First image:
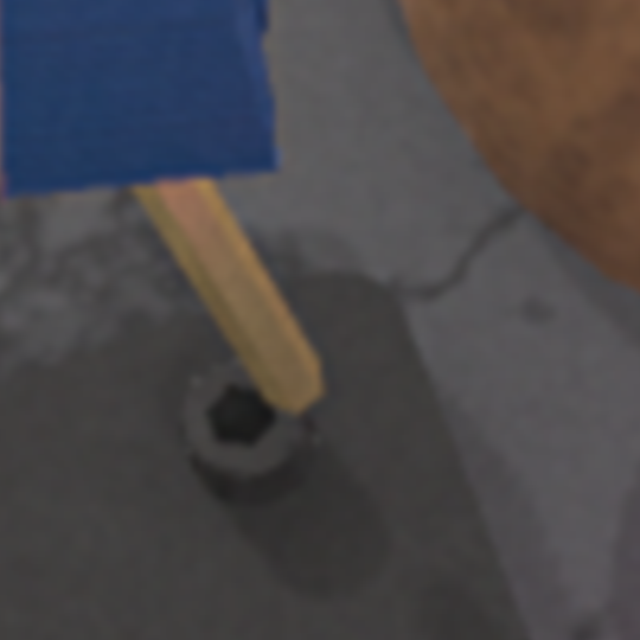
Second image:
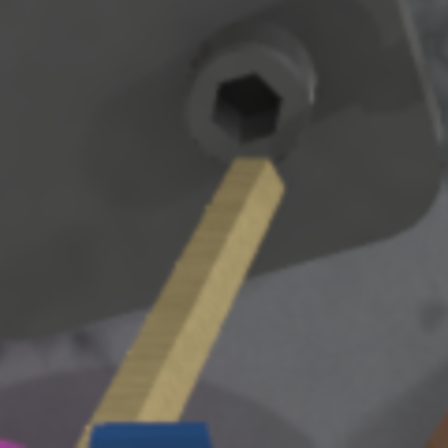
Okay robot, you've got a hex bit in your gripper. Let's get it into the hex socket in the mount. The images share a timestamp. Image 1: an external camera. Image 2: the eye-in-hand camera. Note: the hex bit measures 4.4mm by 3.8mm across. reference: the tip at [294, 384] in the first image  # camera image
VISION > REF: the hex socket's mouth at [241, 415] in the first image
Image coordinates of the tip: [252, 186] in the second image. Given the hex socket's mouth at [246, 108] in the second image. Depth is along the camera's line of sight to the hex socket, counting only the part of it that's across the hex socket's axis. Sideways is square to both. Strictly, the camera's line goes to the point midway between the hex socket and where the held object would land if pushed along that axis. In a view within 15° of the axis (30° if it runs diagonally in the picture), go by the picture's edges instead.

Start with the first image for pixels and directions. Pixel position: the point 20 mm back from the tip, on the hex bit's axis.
[229, 278]
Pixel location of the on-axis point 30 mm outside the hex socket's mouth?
[165, 212]
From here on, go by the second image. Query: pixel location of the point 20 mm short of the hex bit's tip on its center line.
[196, 296]
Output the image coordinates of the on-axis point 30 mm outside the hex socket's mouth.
[207, 302]
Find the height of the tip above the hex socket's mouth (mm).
2.9
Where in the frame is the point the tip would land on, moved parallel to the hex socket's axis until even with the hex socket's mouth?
[255, 169]
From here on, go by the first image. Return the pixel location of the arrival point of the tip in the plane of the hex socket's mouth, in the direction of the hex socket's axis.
[301, 403]
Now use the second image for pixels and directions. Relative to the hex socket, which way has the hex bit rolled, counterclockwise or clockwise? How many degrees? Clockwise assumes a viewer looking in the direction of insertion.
15° clockwise
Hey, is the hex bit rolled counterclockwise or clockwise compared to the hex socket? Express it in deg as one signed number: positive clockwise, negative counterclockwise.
15
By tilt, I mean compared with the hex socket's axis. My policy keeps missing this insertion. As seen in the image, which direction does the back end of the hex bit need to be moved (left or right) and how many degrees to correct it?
Right, 6 degrees
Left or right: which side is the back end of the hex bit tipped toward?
Left
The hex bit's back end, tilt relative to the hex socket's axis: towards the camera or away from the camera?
Towards
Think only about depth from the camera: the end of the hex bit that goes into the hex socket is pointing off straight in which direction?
Away from the camera
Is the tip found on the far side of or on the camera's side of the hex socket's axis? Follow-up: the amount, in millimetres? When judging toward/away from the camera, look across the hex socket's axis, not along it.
3.9 mm to the far side
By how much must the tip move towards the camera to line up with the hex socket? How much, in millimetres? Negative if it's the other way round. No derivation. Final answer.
3.9
